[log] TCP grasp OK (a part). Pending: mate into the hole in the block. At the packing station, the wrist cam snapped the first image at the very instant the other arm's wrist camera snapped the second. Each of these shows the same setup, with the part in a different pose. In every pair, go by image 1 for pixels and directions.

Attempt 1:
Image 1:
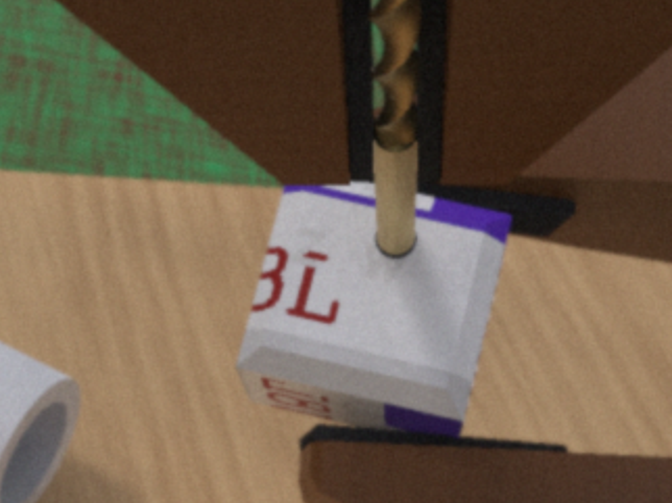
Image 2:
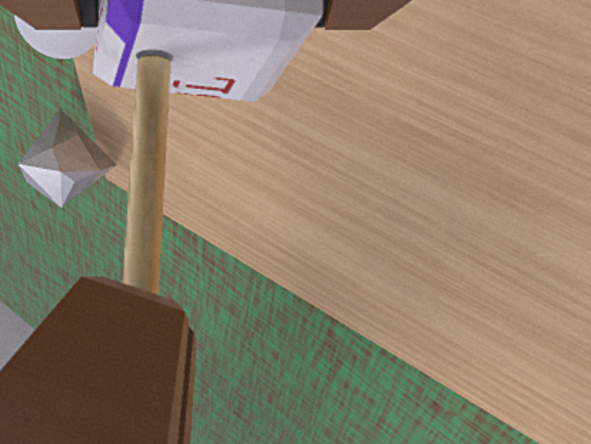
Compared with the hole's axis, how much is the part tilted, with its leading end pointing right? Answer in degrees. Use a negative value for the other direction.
0
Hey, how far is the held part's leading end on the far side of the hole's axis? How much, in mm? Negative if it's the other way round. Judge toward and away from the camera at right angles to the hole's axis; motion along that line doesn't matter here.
0.0

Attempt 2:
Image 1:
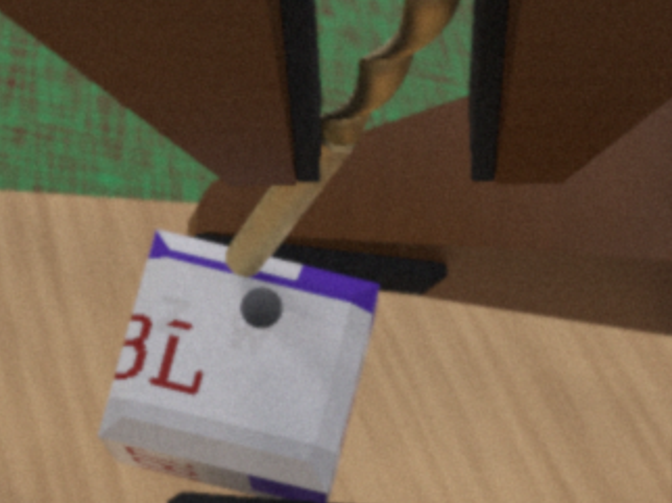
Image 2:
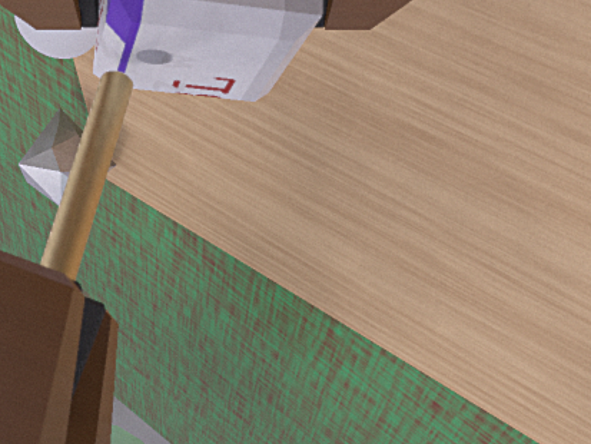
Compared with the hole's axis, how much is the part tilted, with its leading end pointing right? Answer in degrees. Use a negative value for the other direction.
-20
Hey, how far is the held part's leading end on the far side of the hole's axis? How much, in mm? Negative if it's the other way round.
4.7

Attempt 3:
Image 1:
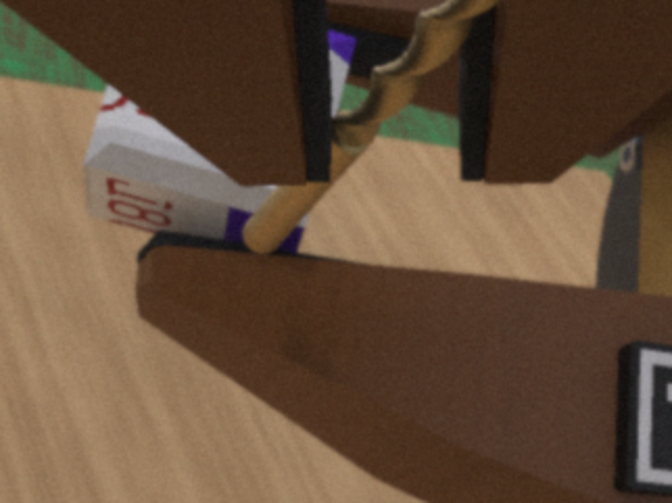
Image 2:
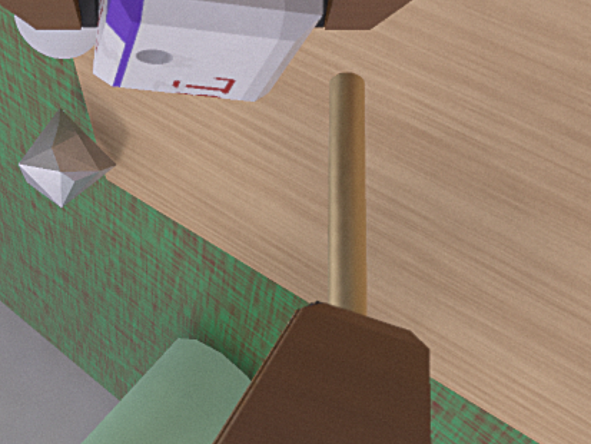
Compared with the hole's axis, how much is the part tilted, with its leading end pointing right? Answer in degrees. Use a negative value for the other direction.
-11
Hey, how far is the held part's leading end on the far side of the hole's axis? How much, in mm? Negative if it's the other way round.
-21.8
